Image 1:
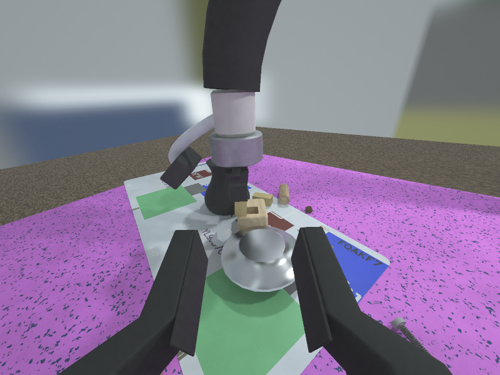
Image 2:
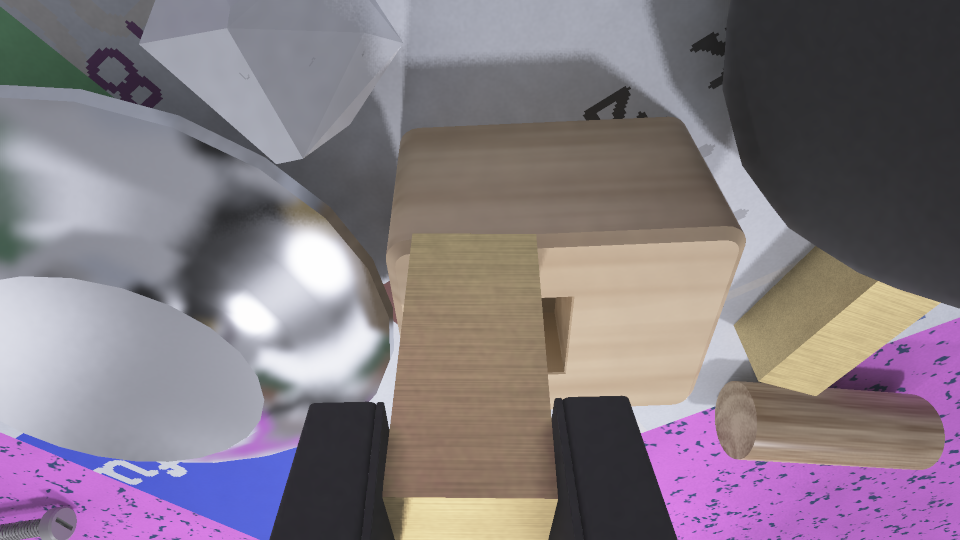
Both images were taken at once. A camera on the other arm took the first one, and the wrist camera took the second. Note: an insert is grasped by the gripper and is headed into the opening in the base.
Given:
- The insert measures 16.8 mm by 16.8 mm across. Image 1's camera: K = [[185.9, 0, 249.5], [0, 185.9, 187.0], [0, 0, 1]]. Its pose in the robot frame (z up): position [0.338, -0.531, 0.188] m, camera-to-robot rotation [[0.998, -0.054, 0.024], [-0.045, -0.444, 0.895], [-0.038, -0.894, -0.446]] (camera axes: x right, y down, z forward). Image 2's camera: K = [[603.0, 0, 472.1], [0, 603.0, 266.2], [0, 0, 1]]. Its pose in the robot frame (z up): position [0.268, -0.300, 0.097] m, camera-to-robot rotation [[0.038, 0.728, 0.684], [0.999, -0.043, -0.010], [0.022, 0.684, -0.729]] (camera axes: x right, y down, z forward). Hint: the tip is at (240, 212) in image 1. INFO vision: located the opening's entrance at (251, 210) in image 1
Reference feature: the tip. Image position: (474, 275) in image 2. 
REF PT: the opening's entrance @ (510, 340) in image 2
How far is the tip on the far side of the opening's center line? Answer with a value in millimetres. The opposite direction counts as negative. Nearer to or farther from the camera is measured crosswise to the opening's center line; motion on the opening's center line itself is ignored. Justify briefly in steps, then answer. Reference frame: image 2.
Image 2: tip at (474, 275), opening at (510, 340)
Image 1: tip at (240, 212), opening at (251, 210)
Let g be the gap along the axis, d the offset away from image 2's camera, and s the offset to the right in image 2
s ≈ -4.9 mm
In image 2 it looks -9.8 mm out along the axis: 0.77 g + 0.64 d + 0.02 s = -9.8
In image 1 it looks -16.2 mm across the axis (right is positive): 1.0 d - 0.06 s = -16.2
Solving: g = 1.1 mm, d = -16.5 mm
=> -16.5
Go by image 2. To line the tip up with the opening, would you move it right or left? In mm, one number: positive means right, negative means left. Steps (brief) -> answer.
Tip at (474, 275), opening at (510, 340)
Gap along the axis ≈ 1.1 mm
Pushed straight in, it lands at (474, 269)
Its miss has a component of 31.3 px left
Scale that way ≈ 6.39 px/mm
Offset = 31.3 / 6.39 = 4.9 mm
=> 4.9
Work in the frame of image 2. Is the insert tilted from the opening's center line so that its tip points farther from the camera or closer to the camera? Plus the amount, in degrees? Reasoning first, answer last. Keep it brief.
Tip at (474, 275)
30 mm back along its center line: (471, 474)
If it were straight, that would be at (481, 464)
The difference has a component of 9.7 px farther from the camera
At about 4.51 px/mm, that's 9.7 / 4.51 = 2.2 mm
Its tail end leans asin(2.2 / 30) = 4° that way, so its tip points closer to the camera
=> 4° closer
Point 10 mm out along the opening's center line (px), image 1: (251, 204)
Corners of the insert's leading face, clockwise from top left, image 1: (235, 208), (246, 209), (246, 215), (234, 215)
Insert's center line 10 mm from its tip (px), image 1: (240, 206)
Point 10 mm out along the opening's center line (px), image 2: (514, 390)
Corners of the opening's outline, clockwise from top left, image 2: (448, 302), (572, 297), (564, 373), (455, 377)
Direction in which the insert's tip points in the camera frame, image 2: [0.01, -0.74, 0.68]
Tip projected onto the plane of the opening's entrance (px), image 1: (240, 212)
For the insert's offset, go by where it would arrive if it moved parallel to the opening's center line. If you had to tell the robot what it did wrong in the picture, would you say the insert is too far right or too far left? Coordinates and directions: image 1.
I'd say it's too far left.
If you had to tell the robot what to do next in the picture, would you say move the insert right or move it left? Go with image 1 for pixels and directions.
I'd say move it right.
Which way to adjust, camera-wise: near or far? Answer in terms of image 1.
Far.
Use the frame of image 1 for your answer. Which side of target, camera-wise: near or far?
Near.
